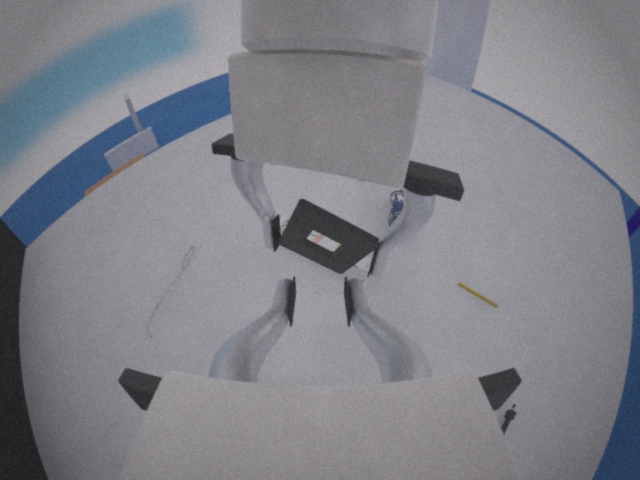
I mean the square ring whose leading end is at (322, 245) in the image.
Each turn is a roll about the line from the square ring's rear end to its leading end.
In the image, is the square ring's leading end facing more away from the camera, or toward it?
Toward
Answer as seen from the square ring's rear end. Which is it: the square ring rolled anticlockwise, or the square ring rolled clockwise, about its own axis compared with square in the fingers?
Anticlockwise
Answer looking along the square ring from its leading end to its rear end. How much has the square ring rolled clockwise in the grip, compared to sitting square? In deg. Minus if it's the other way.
24
